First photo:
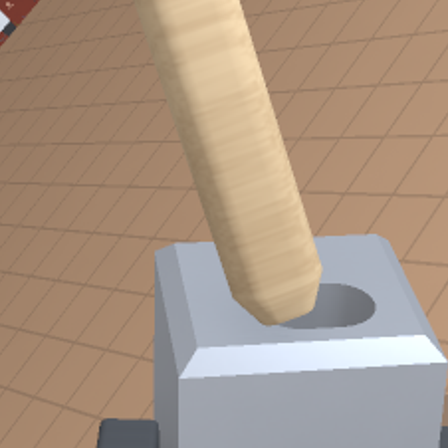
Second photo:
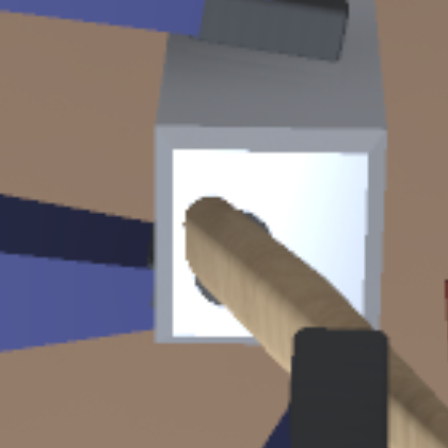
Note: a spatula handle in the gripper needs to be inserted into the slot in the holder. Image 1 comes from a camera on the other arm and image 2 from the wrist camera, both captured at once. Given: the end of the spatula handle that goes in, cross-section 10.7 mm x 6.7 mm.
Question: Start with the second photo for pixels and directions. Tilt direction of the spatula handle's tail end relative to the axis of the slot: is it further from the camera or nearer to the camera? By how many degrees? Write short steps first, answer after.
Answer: Leading end at [206, 233]
50 mm back along its center line: [285, 305]
If it were straight, that would be at [189, 444]
The difference has a component of 128.8 px nearer to the camera
At about 8.46 px/mm, that's 128.8 / 8.46 = 15.2 mm
Its tail end leans asin(15.2 / 50) = 18° that way, so its leading end points further from the camera
Answer: Nearer, 18°
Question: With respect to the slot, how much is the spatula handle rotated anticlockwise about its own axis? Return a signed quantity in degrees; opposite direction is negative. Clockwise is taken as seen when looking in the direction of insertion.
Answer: 4
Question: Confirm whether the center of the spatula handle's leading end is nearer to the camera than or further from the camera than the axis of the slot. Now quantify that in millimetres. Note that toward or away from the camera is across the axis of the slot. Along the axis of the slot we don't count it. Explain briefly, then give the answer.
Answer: The second photo: leading end at [206, 233], slot at [233, 259]
The first photo: leading end at [287, 313], slot at [316, 305]
Let g be the gap along the axis, d the offset away from the second photo's camera, and s the offset to the right in the second photo
s ≈ -3.6 mm
In the second photo it looks -3.0 mm out along the axis: 0.45 g + 0.89 d + 0.01 s = -3.0
In the first photo it looks -1.1 mm out along the axis: 0.86 g + 0.09 d + 0.51 s = -1.1
Solving: g = 1.3 mm, d = -4.0 mm
Answer: Nearer, 4.0 mm
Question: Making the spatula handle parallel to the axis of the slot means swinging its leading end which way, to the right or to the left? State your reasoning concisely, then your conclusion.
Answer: Leading end at [206, 233]
50 mm back along its center line: [285, 305]
If it were straight, that would be at [189, 444]
The difference has a component of 86.8 px to the right
At about 9.66 px/mm, that's 86.8 / 9.66 = 9.0 mm
Its tail end leans asin(9.0 / 50) = 10° that way, so its leading end points to the left
Answer: Right
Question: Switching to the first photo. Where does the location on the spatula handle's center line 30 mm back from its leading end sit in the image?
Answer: [207, 65]
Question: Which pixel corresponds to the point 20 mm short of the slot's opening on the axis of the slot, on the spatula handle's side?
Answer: [326, 149]
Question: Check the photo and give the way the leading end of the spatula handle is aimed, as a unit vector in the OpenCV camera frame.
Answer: [0.29, 0.91, 0.30]
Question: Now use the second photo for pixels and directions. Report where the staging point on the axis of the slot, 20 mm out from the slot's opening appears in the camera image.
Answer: [228, 335]
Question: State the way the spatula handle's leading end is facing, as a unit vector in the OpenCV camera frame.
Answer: [-0.23, -0.04, 0.97]
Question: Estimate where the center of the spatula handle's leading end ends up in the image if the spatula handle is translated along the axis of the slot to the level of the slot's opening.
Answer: [206, 229]
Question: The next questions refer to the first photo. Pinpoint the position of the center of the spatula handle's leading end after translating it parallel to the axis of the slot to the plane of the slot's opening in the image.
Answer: [287, 322]
